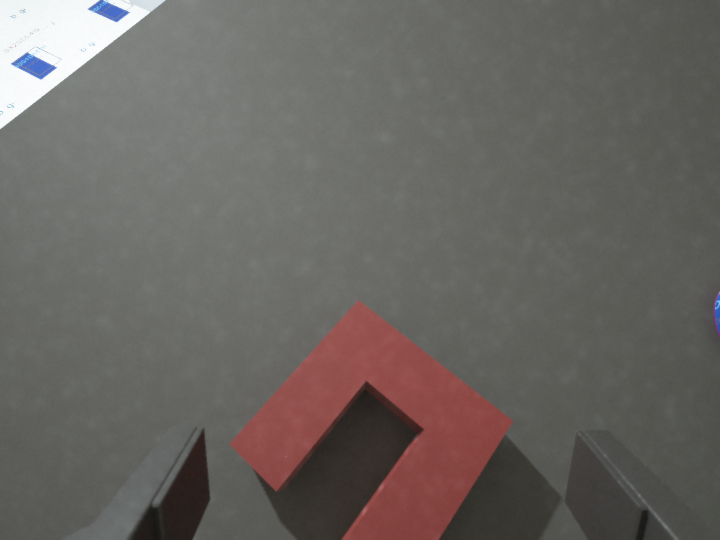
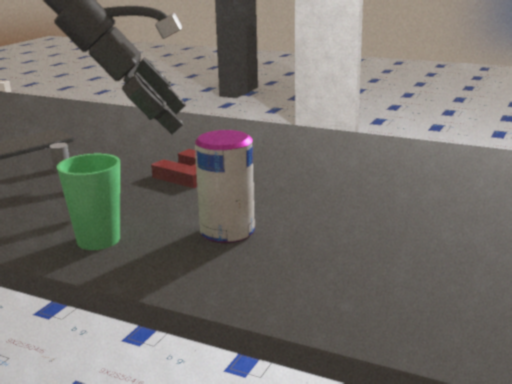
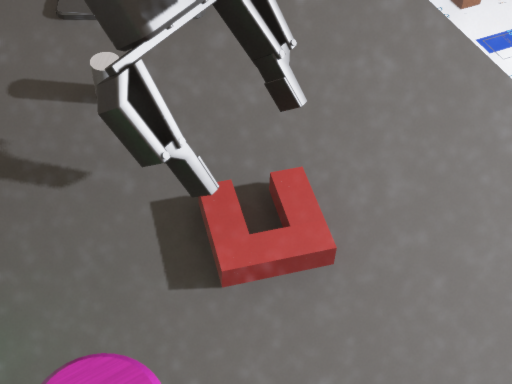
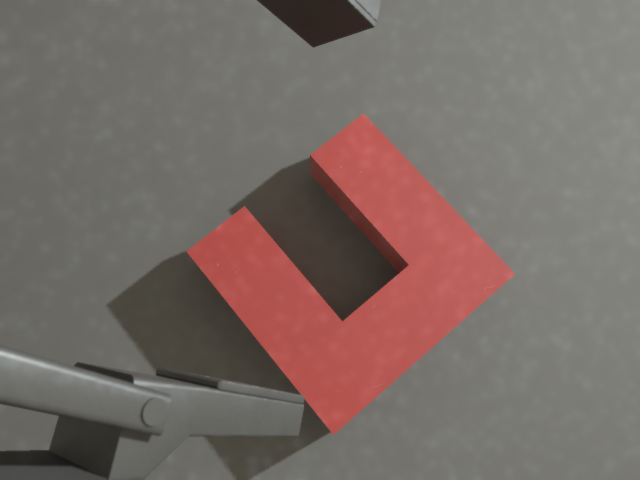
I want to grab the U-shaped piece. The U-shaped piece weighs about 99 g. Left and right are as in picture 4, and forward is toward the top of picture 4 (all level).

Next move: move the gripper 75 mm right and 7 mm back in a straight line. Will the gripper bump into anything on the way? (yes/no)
no
